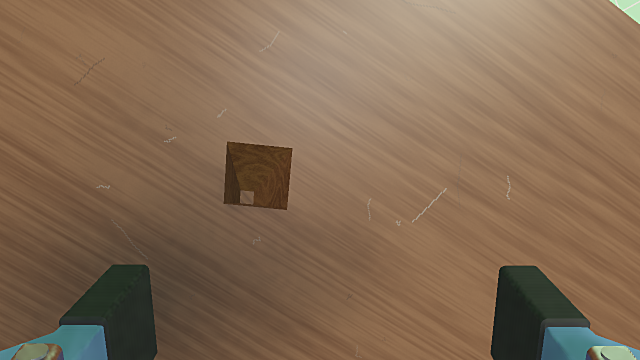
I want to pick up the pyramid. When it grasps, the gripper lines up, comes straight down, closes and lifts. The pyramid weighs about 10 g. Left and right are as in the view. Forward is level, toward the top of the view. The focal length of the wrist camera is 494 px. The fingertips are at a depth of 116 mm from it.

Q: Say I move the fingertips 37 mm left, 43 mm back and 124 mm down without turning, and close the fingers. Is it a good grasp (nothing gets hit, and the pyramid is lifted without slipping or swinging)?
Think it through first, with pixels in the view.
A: Open fingertips: [171, 257] and [330, 258]
Their height above the table: 23 mm
Way in: clear.
Between the pads: nothing. They close 17 mm to the side of it.
Answer: No

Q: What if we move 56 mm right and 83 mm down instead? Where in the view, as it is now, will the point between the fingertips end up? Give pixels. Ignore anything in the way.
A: [464, 202]

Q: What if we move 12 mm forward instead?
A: [323, 265]

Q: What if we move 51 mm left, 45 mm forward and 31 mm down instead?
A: [138, 104]

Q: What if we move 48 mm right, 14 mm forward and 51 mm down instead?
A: [471, 191]

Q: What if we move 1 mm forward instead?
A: [323, 308]

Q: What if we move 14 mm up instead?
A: [323, 346]
